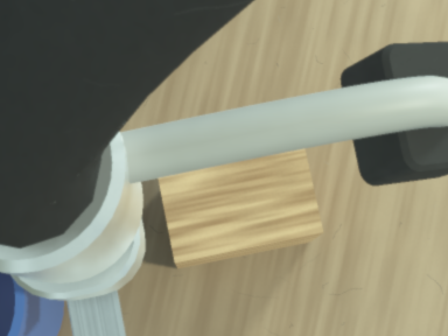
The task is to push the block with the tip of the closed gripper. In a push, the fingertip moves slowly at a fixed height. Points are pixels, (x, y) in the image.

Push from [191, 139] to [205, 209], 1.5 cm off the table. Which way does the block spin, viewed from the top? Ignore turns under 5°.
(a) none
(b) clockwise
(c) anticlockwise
c
